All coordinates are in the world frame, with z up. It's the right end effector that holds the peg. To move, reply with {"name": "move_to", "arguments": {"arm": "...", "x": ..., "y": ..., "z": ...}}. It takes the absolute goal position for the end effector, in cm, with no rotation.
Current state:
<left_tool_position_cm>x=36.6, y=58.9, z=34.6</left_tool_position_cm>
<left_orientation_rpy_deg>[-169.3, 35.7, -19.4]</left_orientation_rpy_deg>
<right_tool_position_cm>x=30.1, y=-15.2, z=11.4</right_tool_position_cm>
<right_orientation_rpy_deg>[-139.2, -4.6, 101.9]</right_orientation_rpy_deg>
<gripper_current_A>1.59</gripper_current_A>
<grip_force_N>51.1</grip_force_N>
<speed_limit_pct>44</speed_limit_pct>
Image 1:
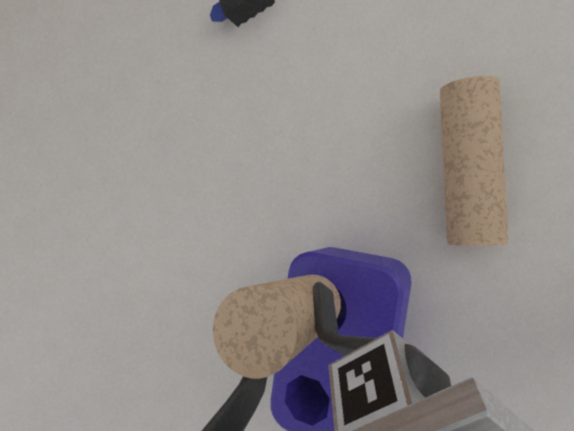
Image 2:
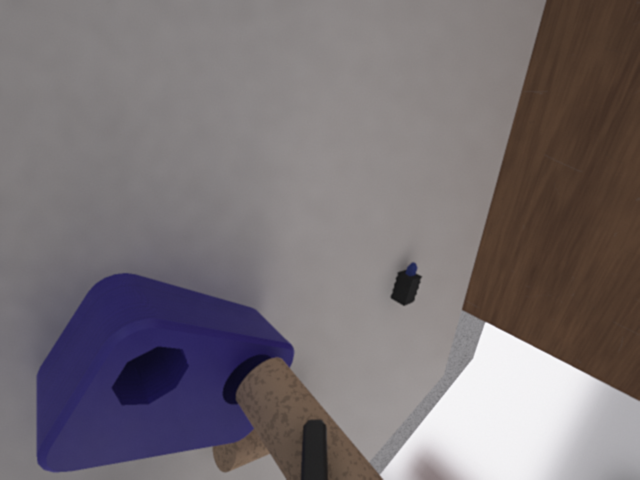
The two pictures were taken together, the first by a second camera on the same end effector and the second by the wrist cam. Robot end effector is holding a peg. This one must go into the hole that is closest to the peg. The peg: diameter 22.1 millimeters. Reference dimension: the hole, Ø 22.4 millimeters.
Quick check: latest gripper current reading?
1.59 A
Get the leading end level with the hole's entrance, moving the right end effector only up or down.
{"name": "move_to", "arguments": {"arm": "right", "x": 30.1, "y": -15.2, "z": 11.1}}
